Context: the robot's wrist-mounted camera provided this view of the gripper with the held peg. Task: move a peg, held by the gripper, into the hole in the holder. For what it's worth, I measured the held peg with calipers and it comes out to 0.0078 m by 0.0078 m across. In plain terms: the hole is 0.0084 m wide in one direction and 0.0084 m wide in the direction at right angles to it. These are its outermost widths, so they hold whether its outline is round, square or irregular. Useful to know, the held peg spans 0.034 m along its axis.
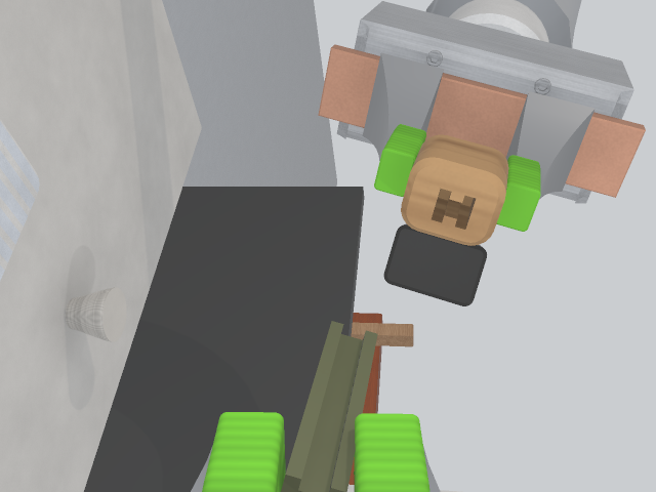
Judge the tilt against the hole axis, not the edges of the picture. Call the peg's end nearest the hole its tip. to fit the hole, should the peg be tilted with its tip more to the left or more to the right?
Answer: right
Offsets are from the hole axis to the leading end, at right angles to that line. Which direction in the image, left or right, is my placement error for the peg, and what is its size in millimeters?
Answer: Left, 10.8 mm
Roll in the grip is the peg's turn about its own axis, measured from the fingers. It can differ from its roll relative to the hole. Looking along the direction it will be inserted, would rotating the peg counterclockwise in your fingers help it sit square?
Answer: Yes
